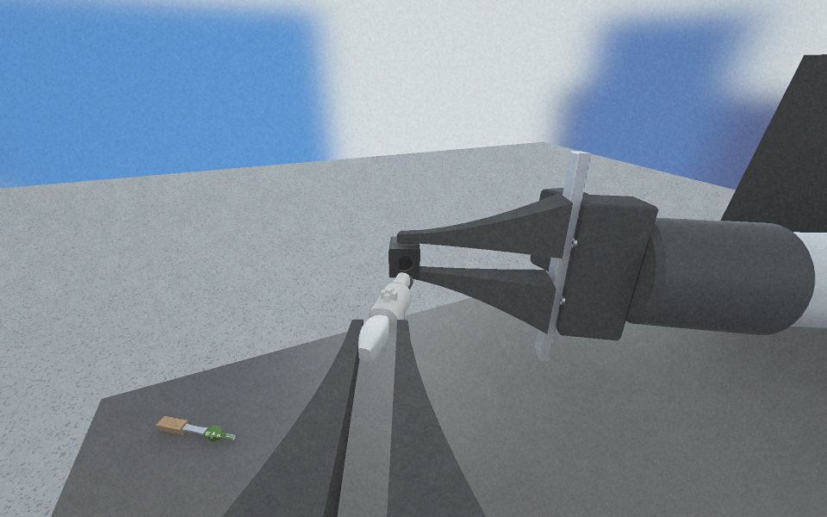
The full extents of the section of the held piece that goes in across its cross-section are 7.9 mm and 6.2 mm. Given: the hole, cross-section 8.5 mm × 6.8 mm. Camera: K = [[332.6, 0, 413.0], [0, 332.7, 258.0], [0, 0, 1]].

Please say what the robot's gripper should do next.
Swing the held piece's rear end 15.8 degrees right and 6.0 degrees to the near side, pivoting on its tip. Shift the held piece 1.4 mm left and 4.7 mm to the near side. Then push it straight in.
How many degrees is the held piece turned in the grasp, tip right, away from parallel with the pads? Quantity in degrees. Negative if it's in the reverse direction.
15.9
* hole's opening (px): (404, 263)
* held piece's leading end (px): (406, 280)
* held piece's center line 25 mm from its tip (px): (391, 306)
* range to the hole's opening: 18.8 cm
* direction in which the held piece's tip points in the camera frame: [0.26, -0.44, 0.86]
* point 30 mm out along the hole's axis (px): (403, 287)
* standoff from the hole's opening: 11.5 mm
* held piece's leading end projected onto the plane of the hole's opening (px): (406, 271)
